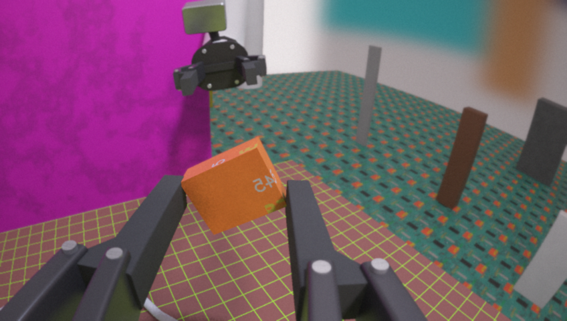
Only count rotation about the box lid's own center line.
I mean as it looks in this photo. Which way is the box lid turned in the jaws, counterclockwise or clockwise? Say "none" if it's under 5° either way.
Counterclockwise

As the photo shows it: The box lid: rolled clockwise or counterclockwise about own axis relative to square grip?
Counterclockwise
